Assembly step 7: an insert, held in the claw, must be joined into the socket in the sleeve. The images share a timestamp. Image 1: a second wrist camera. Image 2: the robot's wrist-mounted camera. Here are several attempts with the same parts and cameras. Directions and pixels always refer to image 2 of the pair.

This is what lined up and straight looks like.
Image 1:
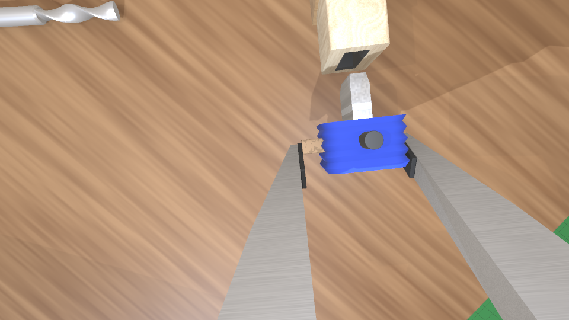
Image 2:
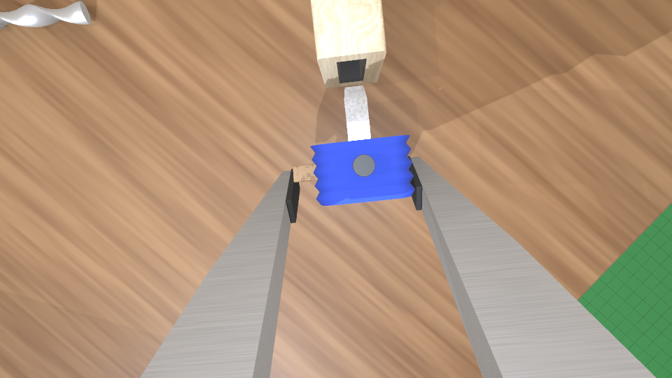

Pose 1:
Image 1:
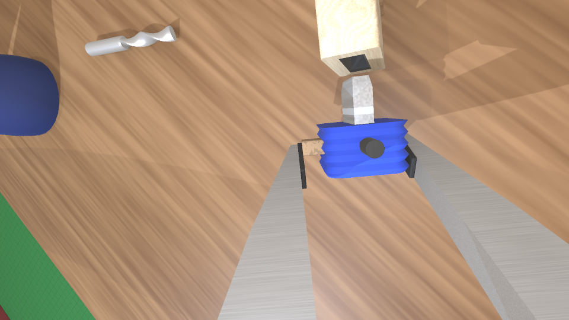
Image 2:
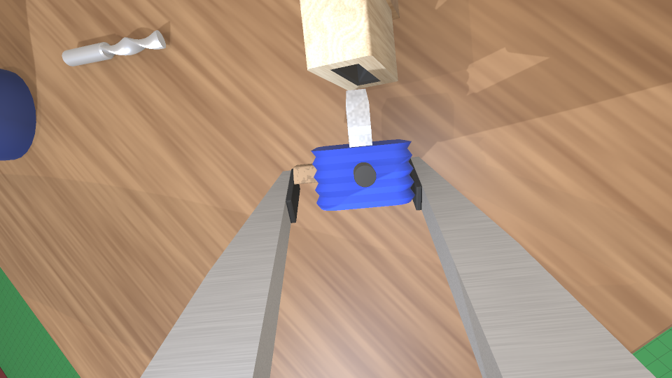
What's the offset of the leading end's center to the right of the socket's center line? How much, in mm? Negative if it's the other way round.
-2

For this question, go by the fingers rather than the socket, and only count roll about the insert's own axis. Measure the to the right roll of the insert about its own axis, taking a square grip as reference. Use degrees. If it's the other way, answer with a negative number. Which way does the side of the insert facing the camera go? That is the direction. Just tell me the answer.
0

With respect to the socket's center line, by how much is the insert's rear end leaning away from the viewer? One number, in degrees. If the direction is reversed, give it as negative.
+5

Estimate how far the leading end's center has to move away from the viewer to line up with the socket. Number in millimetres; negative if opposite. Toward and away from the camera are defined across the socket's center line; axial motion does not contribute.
+1
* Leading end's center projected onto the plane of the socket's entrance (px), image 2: (353, 75)

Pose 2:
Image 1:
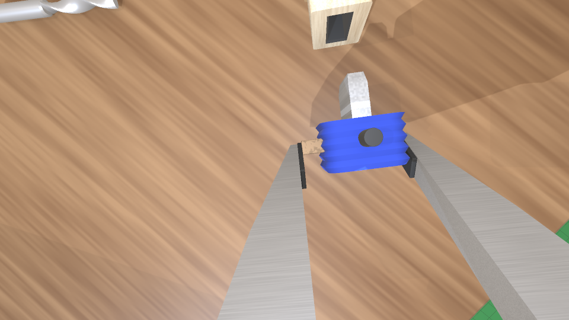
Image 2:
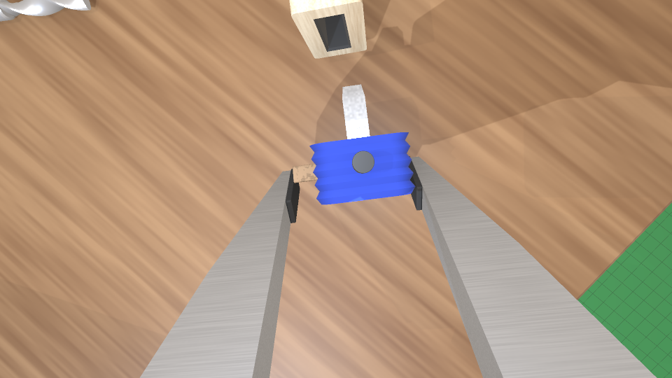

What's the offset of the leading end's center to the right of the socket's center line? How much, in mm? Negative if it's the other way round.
+4

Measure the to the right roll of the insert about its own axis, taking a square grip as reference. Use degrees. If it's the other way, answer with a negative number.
0

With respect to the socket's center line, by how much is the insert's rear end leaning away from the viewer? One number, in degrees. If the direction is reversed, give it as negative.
0

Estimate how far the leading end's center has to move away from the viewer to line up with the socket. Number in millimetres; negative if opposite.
-6
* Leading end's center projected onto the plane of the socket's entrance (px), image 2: (344, 39)
